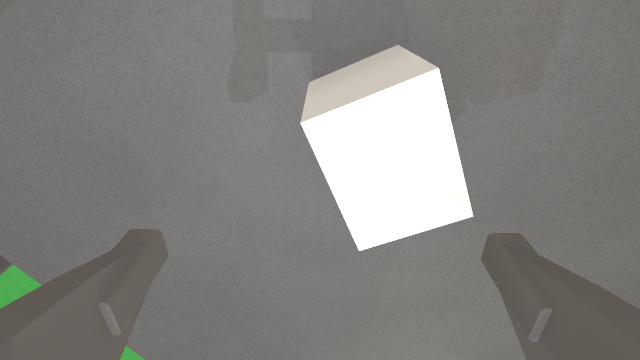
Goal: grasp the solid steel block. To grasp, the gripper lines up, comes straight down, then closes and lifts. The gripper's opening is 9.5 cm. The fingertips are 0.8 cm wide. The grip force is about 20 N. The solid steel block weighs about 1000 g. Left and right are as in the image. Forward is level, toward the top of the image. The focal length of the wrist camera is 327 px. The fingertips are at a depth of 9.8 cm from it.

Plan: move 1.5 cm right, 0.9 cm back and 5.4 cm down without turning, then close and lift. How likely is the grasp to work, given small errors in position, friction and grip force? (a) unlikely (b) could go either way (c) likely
b

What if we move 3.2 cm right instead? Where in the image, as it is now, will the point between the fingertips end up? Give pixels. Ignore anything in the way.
[430, 246]

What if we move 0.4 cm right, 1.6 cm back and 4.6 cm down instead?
[332, 206]
